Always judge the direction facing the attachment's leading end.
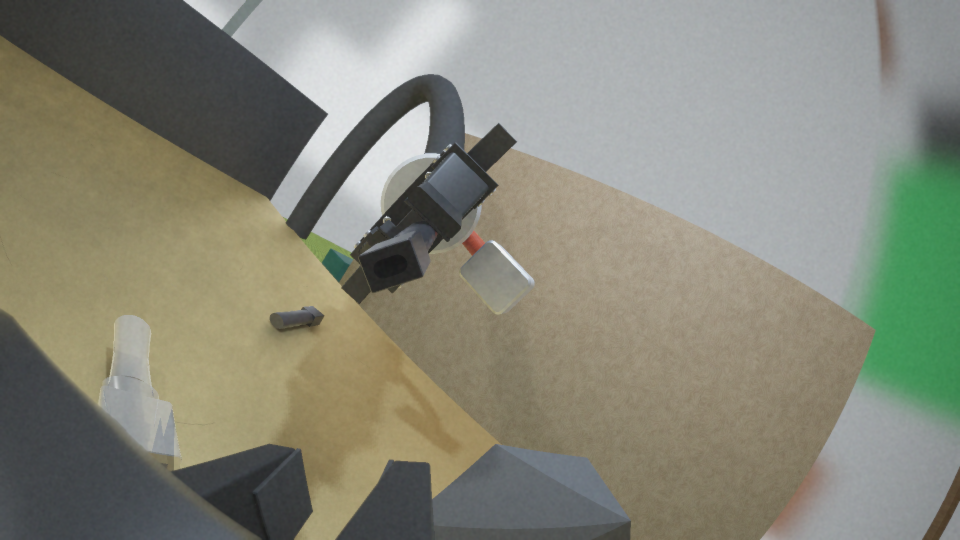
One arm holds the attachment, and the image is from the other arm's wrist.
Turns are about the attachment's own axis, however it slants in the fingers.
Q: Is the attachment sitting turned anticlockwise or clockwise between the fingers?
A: clockwise

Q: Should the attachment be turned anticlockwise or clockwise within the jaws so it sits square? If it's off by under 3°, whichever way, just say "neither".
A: anticlockwise
